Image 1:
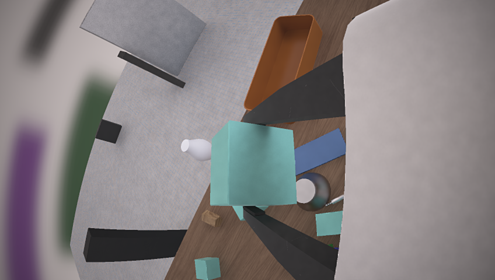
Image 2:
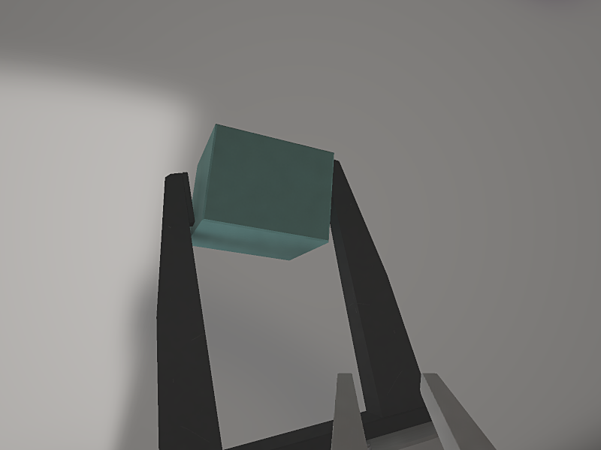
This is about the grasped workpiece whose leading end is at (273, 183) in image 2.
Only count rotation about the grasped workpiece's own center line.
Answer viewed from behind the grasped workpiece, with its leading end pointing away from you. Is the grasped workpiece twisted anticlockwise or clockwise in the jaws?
Anticlockwise

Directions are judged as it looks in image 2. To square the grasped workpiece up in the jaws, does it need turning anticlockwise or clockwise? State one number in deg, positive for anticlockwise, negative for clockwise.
16

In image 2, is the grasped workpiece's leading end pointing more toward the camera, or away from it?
Toward

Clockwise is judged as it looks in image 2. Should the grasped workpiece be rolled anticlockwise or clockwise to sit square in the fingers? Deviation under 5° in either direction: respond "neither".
Anticlockwise

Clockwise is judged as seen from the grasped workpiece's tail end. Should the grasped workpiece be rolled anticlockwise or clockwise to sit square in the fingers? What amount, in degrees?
Clockwise, 16°
